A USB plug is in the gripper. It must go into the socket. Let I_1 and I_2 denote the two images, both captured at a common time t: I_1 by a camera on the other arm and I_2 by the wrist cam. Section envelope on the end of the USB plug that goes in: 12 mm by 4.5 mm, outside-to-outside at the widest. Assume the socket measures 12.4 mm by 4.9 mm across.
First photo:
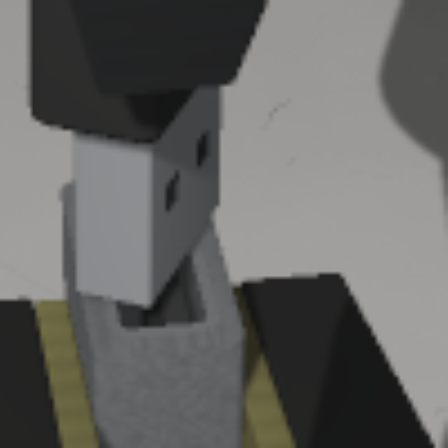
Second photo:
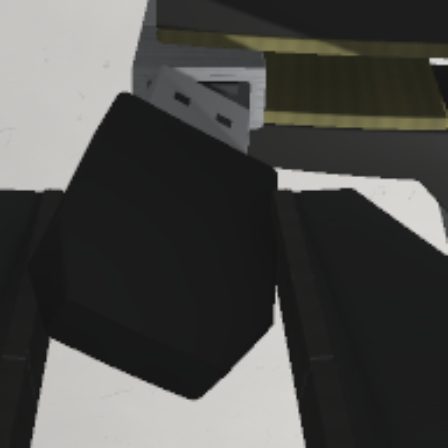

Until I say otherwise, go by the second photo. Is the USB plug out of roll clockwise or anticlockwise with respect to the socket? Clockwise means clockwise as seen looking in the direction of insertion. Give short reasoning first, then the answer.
Across its leading end, its midline runs from x=154, y=77 to x=242, y=124
Matched to the socket, that would run from x=148, y=97 to x=249, y=104
So it's rolled about 28° clockwise
Answer: Clockwise
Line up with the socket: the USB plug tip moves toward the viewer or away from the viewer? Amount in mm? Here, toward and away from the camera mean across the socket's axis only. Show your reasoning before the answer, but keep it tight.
The second photo: leading end at x=198, y=101, socket at x=198, y=98
The first photo: leading end at x=149, y=248, socket at x=149, y=258
Let g be the gap along the axis, d the offset away from the second photo's camera, and s the offset to the right in the second photo
s ≈ 0.1 mm
In the second photo it looks 0.4 mm out along the axis: 0.49 g + 0.87 d = 0.4
In the first photo it looks 0.6 mm out along the axis: 0.79 g - 0.08 d - 0.61 s = 0.6
Solving: g = 0.8 mm, d = 0.0 mm
Answer: 0.0 mm
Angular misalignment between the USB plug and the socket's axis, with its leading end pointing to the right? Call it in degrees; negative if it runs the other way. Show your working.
Leading end at x=198, y=101
30 mm back along its center line: x=158, y=266
If it were straight, that would be at x=192, y=274
The difference has a component of 35.0 px to the left
At about 12.41 px/mm, that's 35.0 / 12.41 = 2.8 mm
Its rear end leans asin(2.8 / 30) = 5° that way, so its leading end points to the right
Answer: 5
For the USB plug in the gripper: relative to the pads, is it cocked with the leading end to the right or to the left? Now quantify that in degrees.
9° right
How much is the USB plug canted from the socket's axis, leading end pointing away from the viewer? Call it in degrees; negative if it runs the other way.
1
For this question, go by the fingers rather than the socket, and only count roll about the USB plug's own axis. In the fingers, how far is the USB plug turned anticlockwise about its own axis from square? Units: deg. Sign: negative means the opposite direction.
-28
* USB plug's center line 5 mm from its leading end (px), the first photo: x=149, y=173
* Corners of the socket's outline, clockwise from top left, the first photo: x=93, y=198, x=174, y=192, x=208, y=323, x=121, y=330
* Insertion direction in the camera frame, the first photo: [0.06, 0.84, 0.54]
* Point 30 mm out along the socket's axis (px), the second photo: x=192, y=269
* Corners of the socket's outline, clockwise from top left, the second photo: x=146, y=79, x=250, y=81, x=248, y=115, x=147, y=114
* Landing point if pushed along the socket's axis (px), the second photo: x=198, y=98
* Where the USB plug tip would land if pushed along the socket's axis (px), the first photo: x=149, y=259
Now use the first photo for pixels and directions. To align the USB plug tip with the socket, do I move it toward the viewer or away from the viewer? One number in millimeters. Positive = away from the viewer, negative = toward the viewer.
0.0
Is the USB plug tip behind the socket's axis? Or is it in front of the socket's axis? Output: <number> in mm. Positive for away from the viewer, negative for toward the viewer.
0.0
